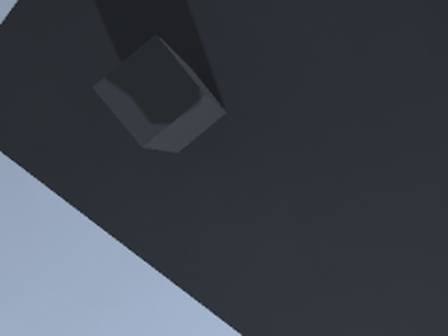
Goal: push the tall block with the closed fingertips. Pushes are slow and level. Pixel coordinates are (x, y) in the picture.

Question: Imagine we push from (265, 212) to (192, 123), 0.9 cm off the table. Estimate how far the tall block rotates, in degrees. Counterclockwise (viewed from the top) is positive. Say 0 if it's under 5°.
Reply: 0
